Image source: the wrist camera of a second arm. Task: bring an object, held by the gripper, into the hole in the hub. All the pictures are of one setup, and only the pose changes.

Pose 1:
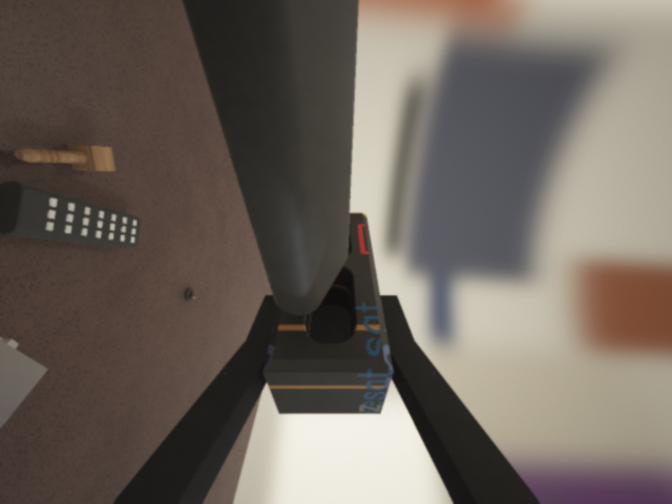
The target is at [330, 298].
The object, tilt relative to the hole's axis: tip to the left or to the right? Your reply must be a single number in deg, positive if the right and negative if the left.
1
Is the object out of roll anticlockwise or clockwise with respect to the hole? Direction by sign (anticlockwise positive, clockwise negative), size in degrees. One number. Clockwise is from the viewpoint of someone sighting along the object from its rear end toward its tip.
-25
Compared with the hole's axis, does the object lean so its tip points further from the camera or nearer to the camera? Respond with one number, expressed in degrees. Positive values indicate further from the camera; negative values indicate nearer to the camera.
6
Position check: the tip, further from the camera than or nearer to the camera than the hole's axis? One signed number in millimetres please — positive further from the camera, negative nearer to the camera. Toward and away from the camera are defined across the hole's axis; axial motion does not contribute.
3.9

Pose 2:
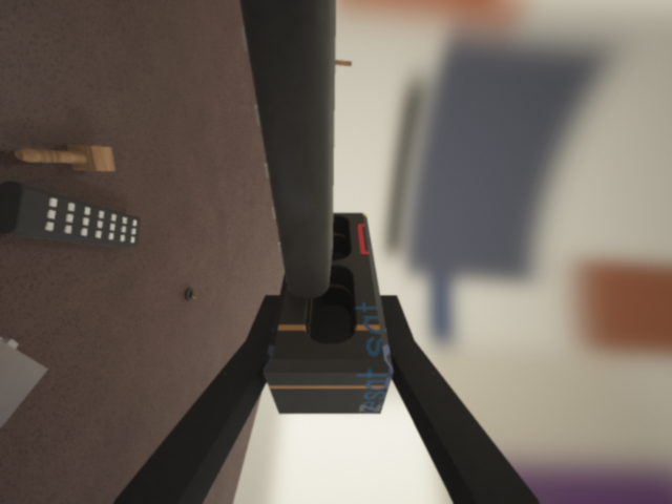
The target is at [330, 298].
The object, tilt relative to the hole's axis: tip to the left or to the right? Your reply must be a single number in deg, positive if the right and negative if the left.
-1
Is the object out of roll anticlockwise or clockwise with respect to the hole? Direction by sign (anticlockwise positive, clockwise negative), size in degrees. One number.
-3
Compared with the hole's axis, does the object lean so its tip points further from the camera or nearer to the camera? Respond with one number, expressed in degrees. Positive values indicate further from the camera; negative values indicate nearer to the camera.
3
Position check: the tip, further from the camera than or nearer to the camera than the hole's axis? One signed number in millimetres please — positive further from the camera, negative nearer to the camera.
15.6

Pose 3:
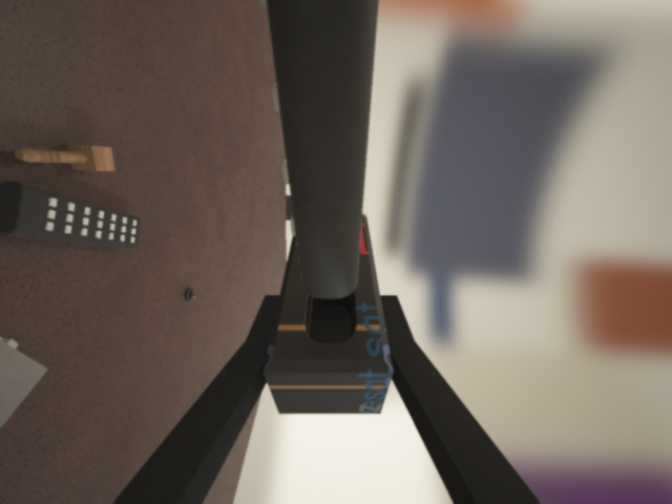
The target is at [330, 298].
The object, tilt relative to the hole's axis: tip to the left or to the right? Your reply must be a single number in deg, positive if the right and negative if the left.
0
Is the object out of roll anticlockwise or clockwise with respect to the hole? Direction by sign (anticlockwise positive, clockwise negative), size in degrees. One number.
0
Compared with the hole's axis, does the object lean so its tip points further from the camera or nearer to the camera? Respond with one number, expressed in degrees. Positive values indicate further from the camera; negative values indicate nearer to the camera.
0
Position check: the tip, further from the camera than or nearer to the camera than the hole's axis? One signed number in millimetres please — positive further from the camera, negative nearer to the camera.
0.0

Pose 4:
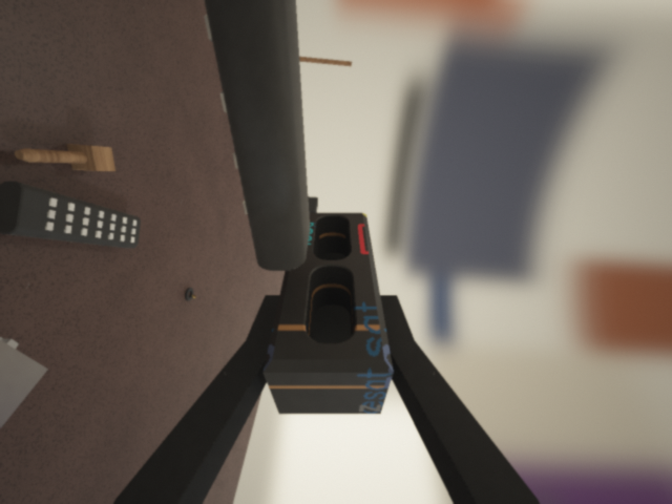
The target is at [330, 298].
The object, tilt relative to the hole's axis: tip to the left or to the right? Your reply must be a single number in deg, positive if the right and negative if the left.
-1
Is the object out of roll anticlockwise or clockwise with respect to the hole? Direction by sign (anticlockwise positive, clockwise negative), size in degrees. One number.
1
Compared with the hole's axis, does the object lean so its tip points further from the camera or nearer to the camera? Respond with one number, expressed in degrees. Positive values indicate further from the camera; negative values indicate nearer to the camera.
-7
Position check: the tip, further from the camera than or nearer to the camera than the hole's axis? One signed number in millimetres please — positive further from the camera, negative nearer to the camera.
13.8

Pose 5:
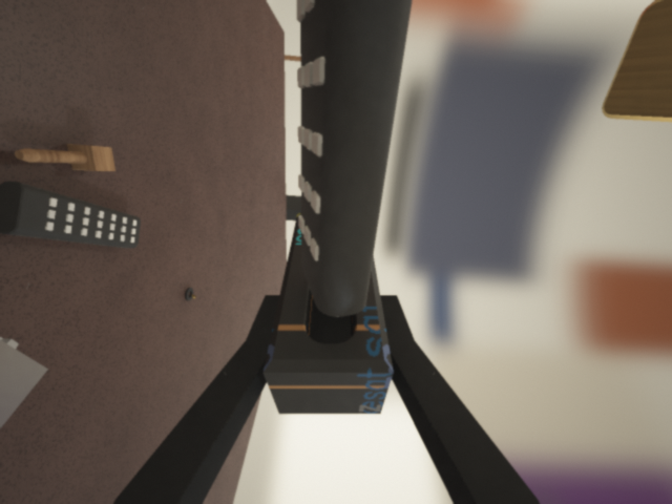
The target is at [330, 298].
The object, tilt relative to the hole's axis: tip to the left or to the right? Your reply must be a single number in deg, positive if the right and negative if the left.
-4
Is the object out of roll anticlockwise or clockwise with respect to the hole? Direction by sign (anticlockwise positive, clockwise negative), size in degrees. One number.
18
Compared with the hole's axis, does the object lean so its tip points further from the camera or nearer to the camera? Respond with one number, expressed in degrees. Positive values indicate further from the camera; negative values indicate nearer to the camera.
-10
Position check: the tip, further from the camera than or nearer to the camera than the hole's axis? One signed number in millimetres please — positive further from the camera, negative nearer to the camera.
0.1

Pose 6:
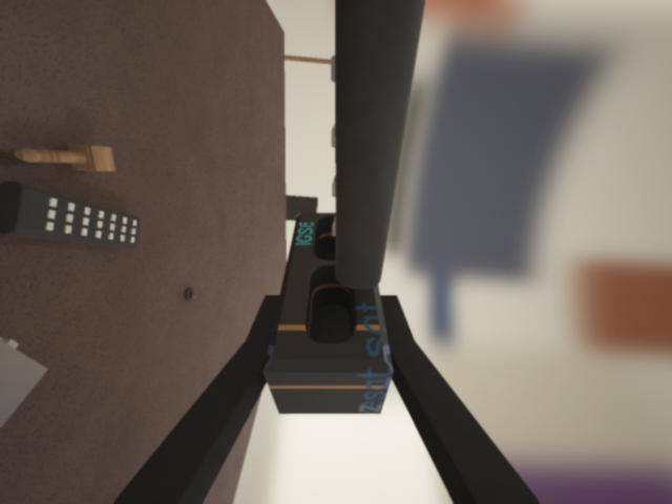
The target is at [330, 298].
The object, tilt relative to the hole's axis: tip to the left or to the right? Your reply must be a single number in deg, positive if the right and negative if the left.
0
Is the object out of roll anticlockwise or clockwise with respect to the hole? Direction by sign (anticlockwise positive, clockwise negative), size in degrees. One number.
-7
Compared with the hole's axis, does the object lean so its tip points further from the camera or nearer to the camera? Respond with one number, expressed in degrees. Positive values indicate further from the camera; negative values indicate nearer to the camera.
0
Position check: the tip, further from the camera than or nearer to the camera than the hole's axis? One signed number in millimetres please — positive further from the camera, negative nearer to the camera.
11.7
